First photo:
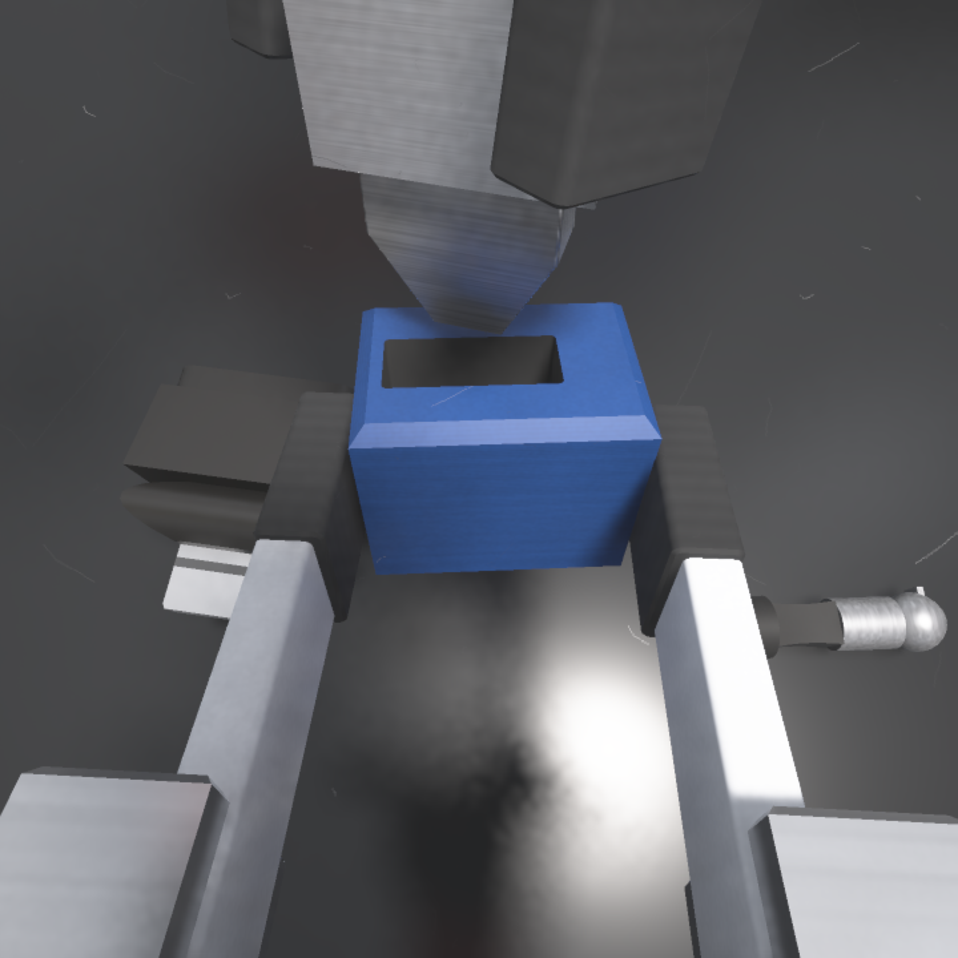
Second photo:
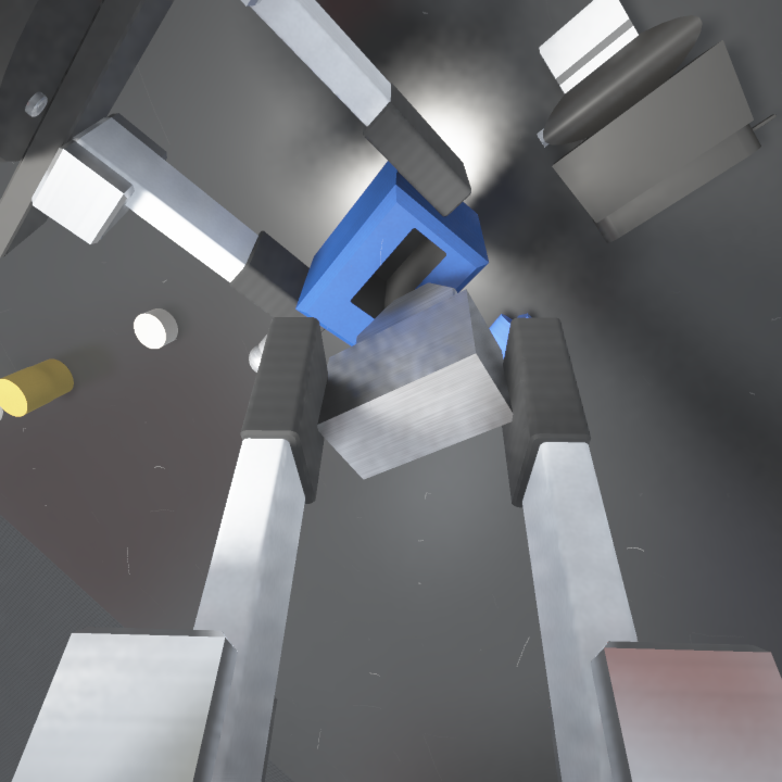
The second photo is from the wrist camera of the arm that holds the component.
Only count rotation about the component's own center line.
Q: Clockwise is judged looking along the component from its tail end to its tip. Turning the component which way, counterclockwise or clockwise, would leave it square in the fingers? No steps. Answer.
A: Clockwise
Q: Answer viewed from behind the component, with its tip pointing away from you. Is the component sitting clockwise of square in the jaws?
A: No
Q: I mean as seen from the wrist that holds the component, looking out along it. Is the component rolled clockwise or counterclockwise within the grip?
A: Counterclockwise
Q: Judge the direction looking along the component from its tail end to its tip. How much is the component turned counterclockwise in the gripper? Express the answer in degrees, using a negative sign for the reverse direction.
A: +30
